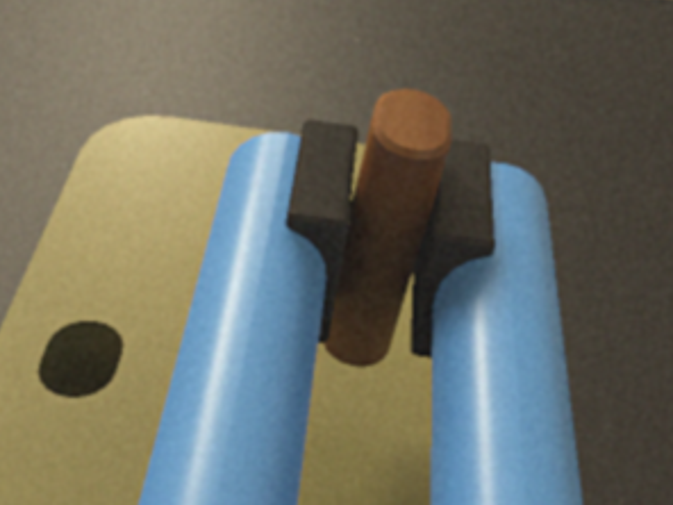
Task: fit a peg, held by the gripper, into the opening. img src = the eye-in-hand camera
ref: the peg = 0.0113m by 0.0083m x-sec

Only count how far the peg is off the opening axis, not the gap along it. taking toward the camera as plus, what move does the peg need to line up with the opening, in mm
-3.1 mm
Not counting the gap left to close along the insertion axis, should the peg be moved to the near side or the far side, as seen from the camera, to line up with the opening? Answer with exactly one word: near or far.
far
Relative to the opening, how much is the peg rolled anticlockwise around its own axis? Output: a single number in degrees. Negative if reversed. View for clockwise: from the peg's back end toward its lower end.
0
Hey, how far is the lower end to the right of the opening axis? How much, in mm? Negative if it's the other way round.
32.1
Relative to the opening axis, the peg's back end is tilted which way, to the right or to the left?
Right
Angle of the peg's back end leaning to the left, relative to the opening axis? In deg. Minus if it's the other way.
-3
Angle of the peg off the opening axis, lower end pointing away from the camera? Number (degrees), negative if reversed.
3
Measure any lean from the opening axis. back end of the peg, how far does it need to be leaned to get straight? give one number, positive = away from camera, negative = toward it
+3°
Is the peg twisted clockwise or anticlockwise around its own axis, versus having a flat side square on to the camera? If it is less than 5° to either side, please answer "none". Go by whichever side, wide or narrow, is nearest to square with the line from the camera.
Anticlockwise
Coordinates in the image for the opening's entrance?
(81, 357)
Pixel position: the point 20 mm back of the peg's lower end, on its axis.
(389, 208)
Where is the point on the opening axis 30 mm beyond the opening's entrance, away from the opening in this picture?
(87, 162)
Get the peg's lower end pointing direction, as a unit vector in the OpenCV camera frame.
[-0.22, 0.83, 0.51]
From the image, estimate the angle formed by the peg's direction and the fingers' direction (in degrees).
88
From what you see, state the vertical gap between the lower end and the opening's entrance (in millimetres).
10.3
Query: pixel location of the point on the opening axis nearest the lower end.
(83, 294)
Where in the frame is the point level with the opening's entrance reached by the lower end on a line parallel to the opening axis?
(344, 392)
